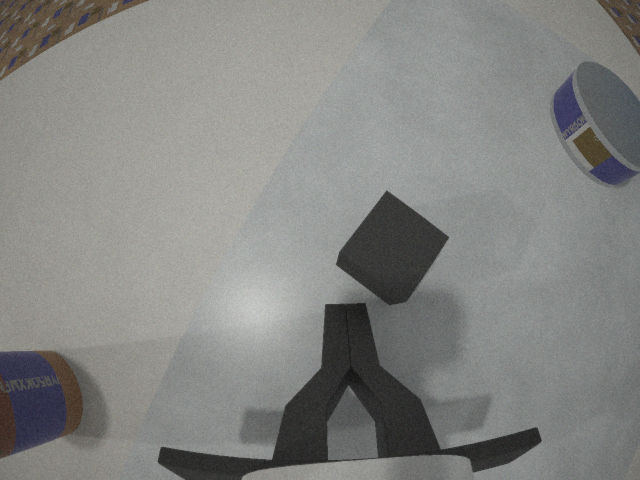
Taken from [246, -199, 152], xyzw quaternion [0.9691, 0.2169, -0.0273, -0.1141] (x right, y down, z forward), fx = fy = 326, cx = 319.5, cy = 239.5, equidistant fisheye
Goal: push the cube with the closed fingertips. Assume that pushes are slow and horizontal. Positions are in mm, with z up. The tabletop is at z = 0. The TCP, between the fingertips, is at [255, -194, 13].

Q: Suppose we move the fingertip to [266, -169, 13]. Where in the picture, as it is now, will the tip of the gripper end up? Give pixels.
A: [392, 273]

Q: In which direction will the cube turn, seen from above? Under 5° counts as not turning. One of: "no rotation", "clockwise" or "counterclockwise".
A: counterclockwise

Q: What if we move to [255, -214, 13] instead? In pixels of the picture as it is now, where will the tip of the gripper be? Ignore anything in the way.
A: [324, 357]
